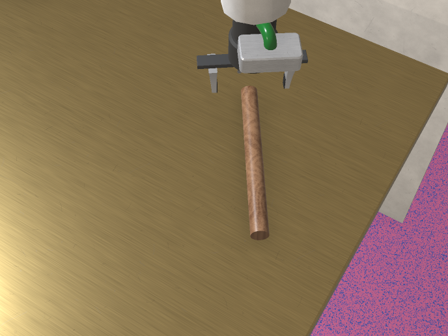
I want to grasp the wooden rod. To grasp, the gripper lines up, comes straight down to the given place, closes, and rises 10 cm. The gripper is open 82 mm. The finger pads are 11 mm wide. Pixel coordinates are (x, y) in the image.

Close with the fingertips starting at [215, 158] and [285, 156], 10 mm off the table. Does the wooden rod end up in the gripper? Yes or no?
Yes
